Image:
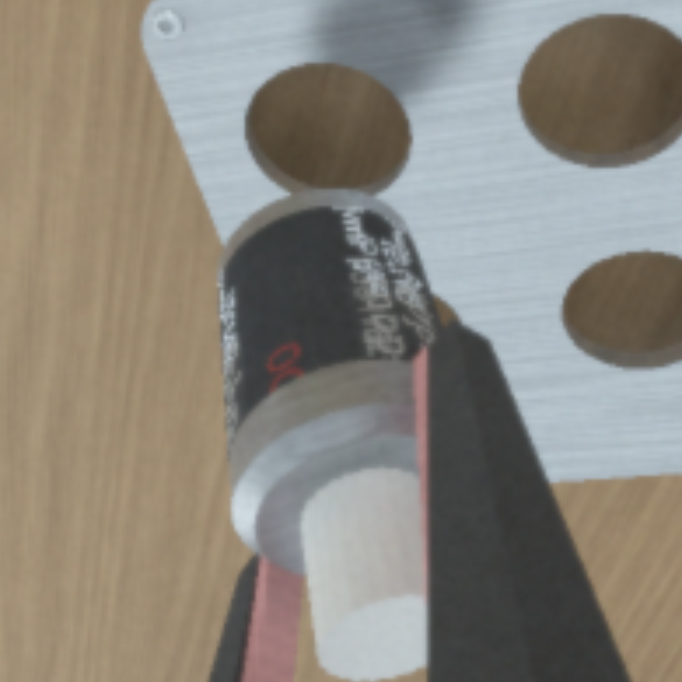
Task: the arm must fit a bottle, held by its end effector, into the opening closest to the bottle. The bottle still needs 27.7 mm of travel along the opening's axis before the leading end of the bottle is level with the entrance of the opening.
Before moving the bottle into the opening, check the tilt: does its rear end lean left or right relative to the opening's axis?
Right

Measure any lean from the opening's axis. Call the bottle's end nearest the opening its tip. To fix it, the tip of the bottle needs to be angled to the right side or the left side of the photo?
It needs to be angled to the right side.
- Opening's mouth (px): (327, 136)
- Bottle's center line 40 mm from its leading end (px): (373, 550)
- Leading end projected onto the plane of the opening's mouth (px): (344, 138)
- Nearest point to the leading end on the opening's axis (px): (295, 254)
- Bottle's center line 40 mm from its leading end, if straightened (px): (245, 548)
